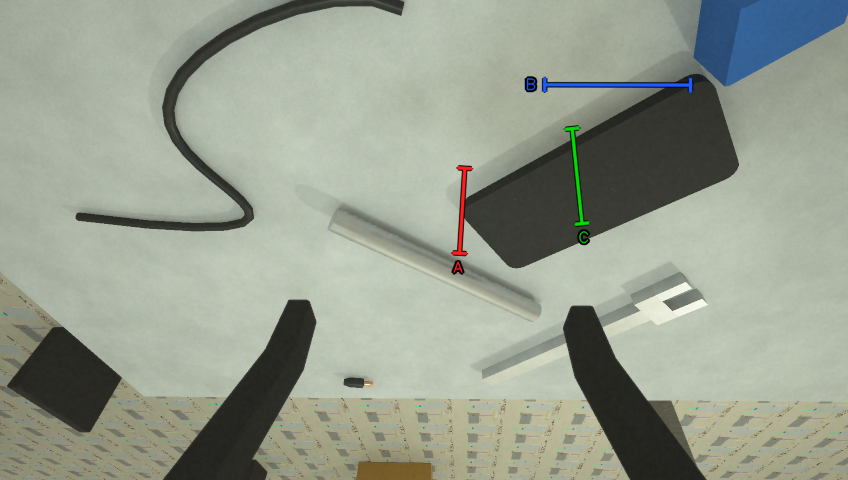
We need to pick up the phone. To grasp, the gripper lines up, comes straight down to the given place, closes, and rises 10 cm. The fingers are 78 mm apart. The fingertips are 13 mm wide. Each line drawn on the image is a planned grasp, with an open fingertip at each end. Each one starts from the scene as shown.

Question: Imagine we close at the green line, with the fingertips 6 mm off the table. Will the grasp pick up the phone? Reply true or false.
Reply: false

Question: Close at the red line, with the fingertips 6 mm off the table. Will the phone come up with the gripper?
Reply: No.
